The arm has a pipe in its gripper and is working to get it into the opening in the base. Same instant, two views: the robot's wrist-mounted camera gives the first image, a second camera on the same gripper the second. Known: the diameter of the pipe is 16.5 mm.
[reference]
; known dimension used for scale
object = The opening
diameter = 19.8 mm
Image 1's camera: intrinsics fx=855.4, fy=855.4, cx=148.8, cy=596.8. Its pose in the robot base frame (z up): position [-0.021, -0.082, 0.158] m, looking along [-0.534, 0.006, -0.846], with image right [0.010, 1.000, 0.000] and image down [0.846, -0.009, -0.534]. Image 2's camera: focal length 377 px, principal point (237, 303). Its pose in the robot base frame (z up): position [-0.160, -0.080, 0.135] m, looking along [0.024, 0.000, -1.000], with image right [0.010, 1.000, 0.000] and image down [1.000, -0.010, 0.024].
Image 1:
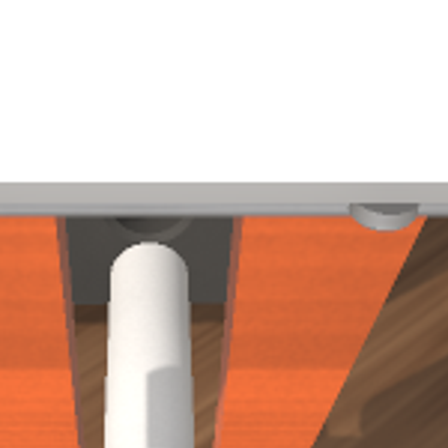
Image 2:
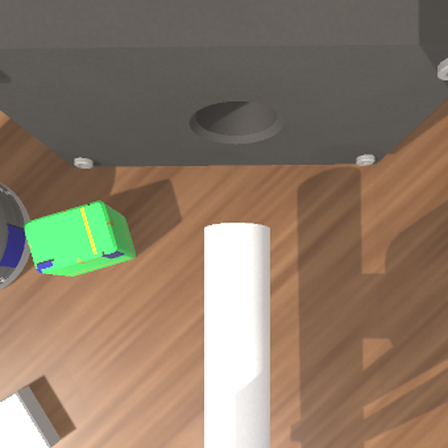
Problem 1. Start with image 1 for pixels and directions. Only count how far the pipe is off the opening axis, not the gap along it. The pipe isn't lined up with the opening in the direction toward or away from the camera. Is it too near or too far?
Too far
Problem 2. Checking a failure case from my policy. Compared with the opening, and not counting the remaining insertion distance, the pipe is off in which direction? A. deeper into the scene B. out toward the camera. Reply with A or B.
A
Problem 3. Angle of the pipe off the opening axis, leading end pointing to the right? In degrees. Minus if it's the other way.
+1
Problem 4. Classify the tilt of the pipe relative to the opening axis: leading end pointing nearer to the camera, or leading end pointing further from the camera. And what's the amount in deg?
further, 1 degree
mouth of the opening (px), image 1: (148, 199)
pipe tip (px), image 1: (149, 277)
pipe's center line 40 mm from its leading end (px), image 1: (149, 411)
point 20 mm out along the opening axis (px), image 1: (149, 255)
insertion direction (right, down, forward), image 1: [-0.01, -0.85, 0.53]
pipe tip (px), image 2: (237, 229)
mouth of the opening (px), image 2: (236, 125)
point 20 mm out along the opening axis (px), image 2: (237, 207)
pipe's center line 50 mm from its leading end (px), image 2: (237, 429)
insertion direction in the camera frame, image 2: [-0.01, -1.00, -0.02]
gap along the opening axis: 25.1 mm
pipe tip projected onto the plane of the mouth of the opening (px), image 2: (236, 128)
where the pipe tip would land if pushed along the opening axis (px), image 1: (148, 207)
